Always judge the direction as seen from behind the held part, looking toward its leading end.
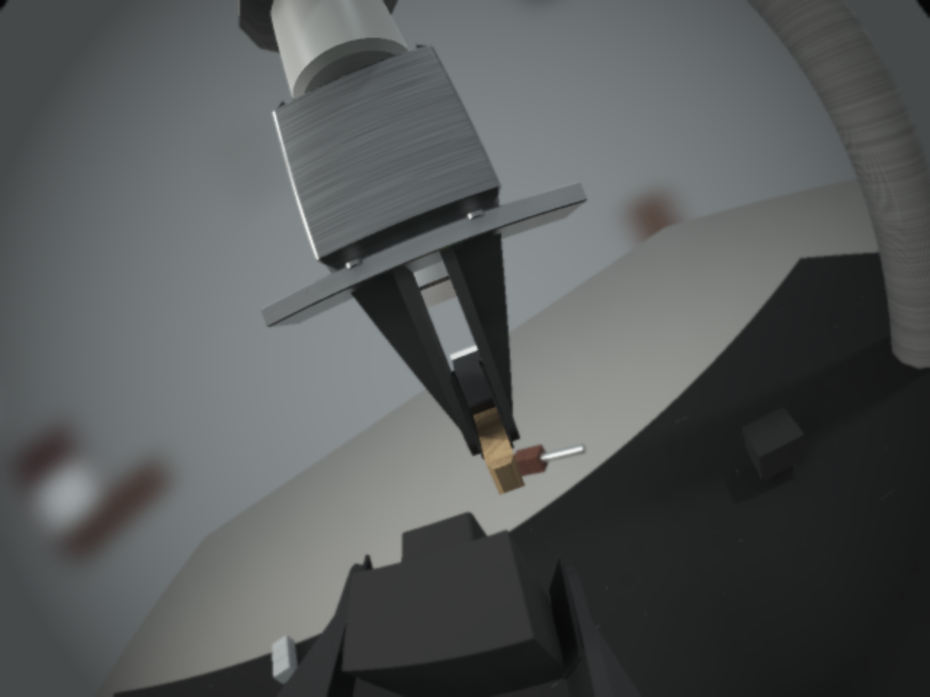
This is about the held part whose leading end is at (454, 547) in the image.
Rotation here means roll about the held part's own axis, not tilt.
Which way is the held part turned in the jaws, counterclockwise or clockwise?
counterclockwise
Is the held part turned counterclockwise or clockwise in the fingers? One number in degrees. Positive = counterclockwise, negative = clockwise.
23
